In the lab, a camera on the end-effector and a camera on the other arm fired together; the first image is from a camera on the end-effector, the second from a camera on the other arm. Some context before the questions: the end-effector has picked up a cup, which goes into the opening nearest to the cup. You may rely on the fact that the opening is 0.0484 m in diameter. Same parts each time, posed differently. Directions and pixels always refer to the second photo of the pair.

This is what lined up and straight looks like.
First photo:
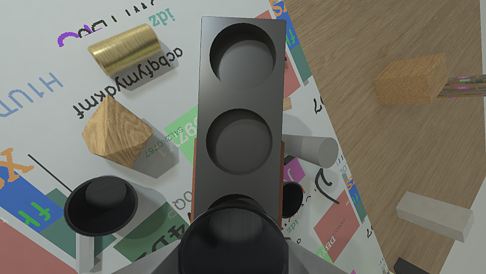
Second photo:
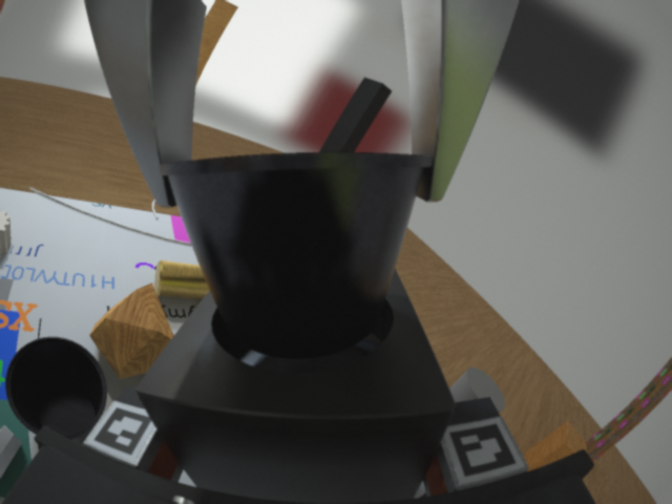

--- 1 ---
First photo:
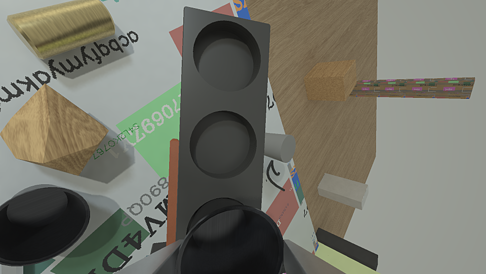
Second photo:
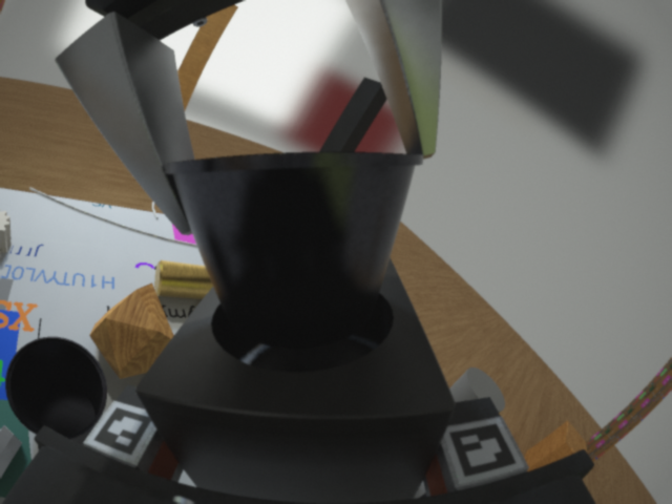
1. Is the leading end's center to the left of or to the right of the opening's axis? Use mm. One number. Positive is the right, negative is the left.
-0.4

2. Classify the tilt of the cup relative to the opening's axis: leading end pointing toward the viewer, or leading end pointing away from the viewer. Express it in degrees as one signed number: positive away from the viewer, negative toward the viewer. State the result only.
+0.1

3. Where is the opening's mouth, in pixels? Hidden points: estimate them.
(301, 310)

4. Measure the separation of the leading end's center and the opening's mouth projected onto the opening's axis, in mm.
0.2 mm

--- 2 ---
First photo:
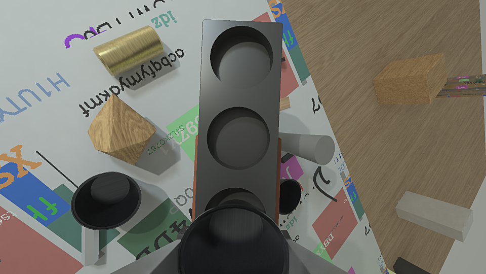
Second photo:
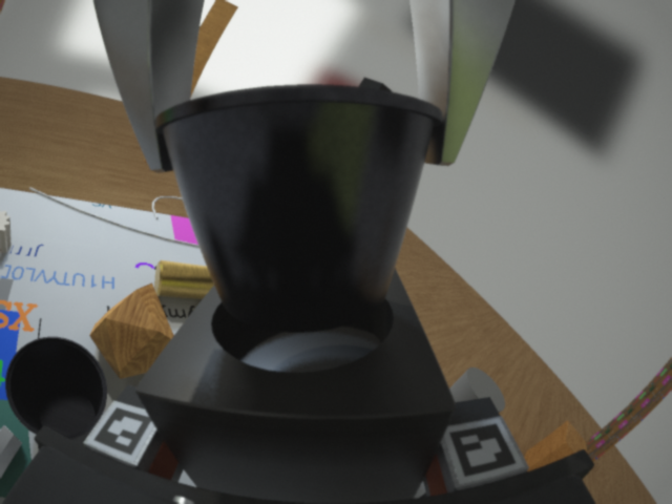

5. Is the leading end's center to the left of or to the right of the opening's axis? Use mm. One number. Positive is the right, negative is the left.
+0.8

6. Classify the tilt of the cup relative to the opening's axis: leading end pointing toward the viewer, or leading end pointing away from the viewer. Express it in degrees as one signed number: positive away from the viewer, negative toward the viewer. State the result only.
0.0

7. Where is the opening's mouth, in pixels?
(301, 310)

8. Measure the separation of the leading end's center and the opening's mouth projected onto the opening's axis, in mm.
8.6 mm

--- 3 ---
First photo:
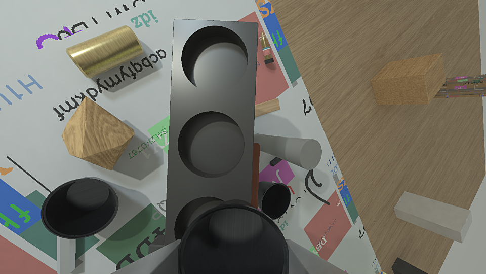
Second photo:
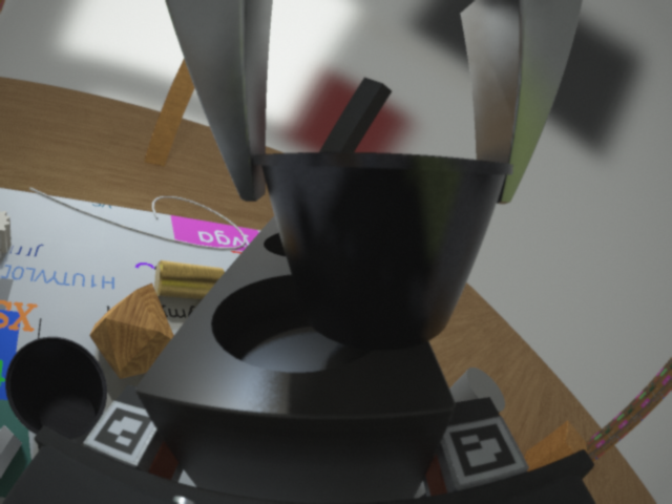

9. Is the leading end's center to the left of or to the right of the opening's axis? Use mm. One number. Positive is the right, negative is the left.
+20.2

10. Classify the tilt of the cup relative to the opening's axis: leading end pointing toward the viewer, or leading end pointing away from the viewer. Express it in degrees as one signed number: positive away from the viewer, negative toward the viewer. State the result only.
0.0

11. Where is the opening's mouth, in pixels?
(301, 310)

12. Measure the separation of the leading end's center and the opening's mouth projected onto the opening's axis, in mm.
0.2 mm

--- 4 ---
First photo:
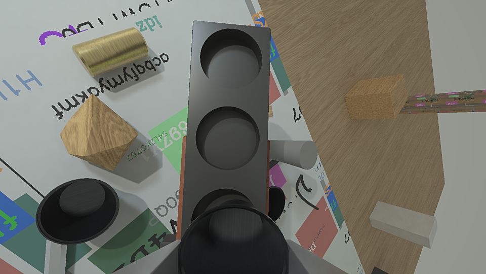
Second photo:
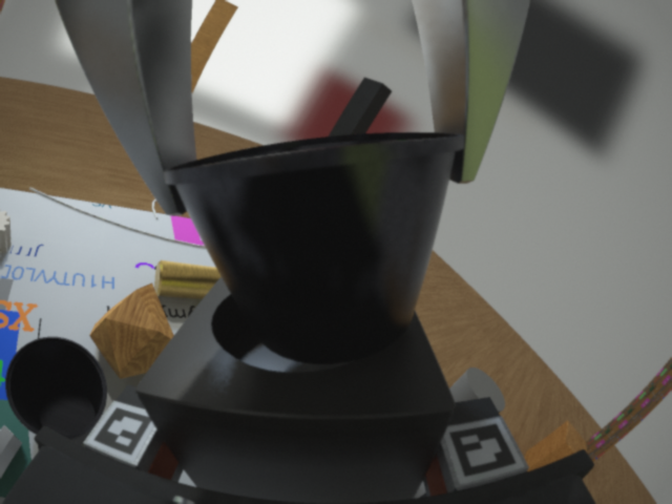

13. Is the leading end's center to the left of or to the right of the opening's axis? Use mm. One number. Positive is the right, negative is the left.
+7.9

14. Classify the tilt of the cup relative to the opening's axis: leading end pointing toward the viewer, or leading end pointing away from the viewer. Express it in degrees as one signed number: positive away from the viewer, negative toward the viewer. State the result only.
+3.8

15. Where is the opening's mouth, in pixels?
(301, 310)

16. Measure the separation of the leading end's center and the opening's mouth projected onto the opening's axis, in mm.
2.8 mm
